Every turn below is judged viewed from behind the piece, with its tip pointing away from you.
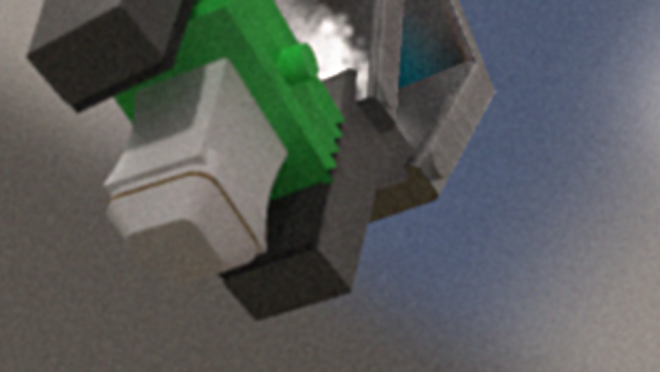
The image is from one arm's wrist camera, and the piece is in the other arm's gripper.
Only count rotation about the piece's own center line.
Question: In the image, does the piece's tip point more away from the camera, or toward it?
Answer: Toward
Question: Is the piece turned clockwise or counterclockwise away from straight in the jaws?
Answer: Counterclockwise
